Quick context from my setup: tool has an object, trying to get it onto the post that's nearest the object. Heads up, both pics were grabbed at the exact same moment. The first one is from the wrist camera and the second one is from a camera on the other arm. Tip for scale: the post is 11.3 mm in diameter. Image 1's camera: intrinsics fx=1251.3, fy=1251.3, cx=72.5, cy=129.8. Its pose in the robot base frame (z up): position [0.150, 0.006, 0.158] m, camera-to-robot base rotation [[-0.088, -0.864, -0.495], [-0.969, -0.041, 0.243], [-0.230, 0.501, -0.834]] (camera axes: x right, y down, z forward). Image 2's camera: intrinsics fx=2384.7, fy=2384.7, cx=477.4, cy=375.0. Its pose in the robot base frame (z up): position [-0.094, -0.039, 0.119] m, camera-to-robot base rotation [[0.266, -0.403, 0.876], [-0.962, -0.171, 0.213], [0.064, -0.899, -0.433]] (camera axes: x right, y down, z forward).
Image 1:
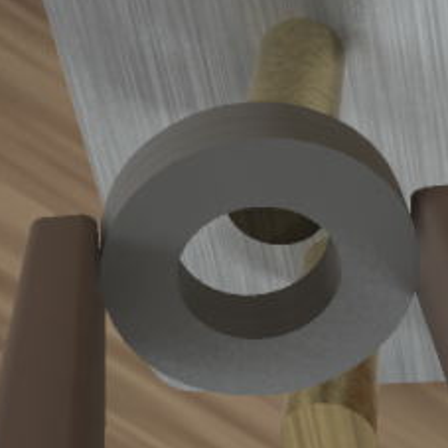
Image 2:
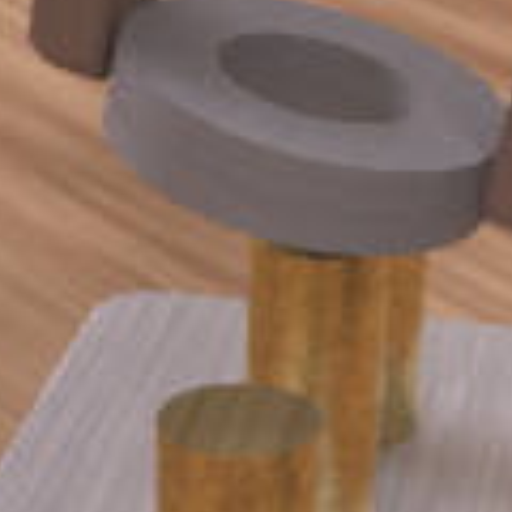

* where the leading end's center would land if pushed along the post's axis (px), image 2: (295, 229)
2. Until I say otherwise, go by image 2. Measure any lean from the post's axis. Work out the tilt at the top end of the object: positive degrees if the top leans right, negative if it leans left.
+11°
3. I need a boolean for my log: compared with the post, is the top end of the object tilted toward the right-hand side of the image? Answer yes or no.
yes
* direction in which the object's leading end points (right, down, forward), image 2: [-0.26, 0.85, 0.47]
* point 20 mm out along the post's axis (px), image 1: (256, 318)
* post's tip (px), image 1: (276, 202)
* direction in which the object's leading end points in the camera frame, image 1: [0.03, -0.50, 0.87]
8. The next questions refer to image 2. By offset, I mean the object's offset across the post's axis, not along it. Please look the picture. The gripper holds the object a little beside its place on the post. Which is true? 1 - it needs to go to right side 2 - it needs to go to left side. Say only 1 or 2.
1
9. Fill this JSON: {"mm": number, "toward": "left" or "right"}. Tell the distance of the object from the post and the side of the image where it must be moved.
{"mm": 1.9, "toward": "right"}
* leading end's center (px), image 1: (251, 232)
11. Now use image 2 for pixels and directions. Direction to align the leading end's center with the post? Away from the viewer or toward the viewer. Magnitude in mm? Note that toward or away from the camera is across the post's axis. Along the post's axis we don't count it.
0.6 mm toward
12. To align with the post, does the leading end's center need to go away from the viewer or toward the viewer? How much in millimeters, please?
0.6 mm toward
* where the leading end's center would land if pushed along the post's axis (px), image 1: (257, 201)
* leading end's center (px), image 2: (297, 160)
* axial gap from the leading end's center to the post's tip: 5.9 mm
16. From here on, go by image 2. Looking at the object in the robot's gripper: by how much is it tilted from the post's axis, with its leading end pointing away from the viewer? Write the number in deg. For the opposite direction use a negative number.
4
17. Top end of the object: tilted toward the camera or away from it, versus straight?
Toward
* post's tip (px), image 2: (319, 232)
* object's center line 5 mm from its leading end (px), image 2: (311, 104)
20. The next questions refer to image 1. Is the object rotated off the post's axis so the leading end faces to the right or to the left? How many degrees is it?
12° left
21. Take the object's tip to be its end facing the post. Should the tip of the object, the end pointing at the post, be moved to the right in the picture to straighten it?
Yes
